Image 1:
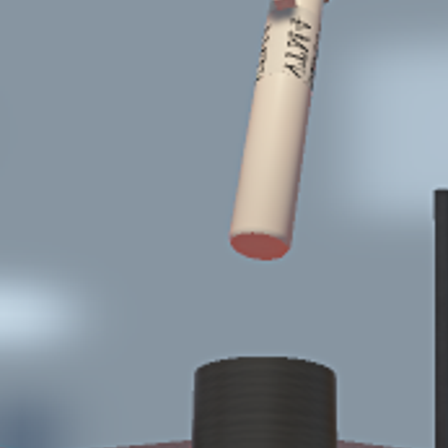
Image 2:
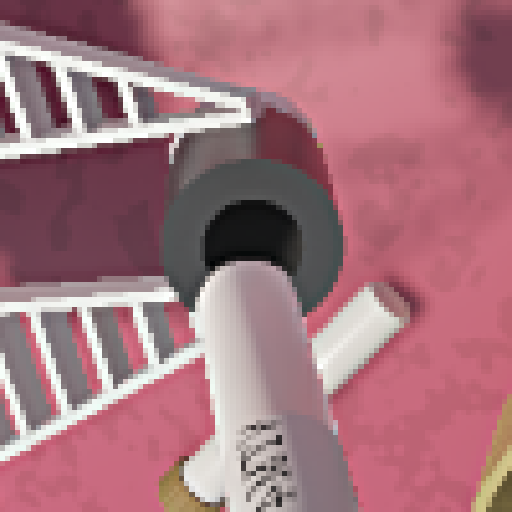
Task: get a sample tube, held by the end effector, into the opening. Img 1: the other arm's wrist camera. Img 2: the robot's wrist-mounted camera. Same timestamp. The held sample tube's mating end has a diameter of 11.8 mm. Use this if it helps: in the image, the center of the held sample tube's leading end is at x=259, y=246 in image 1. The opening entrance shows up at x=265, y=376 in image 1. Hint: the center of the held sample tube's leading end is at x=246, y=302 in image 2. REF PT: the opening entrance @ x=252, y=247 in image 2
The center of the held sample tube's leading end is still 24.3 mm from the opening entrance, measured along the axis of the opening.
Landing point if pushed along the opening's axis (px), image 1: x=257, y=374
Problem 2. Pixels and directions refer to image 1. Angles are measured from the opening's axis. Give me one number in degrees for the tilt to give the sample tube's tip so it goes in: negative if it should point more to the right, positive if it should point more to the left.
-7.0°
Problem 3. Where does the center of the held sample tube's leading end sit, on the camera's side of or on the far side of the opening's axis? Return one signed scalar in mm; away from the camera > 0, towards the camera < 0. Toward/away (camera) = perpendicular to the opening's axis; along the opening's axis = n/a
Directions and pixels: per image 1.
-1
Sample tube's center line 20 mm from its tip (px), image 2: x=265, y=385
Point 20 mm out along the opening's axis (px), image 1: x=266, y=270
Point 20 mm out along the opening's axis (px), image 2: x=256, y=298
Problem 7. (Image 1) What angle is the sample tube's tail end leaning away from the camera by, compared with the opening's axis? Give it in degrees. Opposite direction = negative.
3.5
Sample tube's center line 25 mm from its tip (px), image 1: x=276, y=136
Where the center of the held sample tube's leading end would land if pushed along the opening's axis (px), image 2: x=243, y=239
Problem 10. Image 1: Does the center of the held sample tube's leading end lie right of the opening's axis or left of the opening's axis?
Left
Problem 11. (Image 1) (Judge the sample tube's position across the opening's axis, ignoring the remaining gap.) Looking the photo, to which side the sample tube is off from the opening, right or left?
Left
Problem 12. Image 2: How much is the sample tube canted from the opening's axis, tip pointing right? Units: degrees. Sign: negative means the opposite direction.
-4.4
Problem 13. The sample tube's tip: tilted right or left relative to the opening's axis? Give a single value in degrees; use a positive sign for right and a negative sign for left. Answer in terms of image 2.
-4.4
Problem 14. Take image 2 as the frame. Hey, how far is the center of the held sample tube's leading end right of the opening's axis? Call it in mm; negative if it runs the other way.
-1
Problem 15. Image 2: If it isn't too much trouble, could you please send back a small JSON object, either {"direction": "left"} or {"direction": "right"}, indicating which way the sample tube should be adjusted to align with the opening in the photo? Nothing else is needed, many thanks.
{"direction": "right"}
